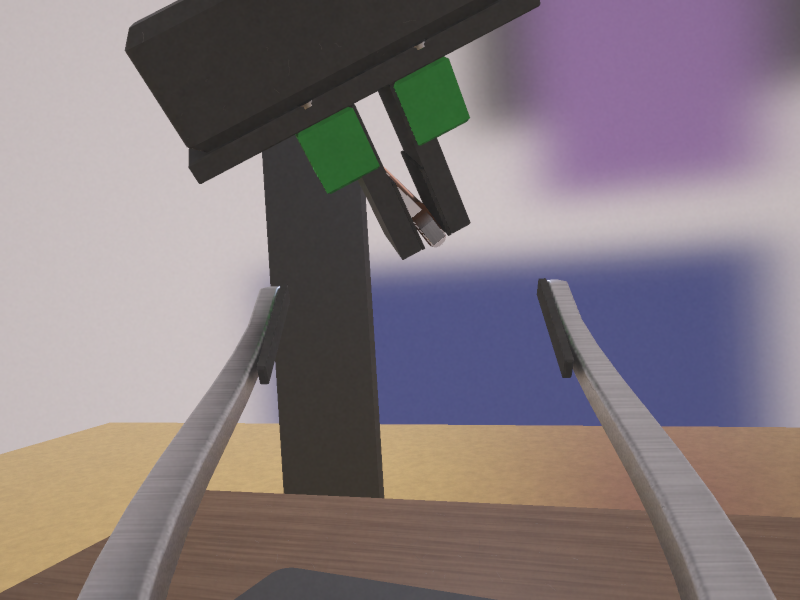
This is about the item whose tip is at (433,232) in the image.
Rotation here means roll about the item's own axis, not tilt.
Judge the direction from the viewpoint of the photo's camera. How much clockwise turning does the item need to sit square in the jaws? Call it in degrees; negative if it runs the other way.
12.1
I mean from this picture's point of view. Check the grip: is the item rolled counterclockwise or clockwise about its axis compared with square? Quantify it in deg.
counterclockwise, 12.1 degrees
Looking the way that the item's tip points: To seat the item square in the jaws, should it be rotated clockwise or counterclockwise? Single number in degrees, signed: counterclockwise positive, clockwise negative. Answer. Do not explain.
12.1
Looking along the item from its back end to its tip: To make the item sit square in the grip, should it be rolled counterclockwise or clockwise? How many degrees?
counterclockwise, 12.1 degrees
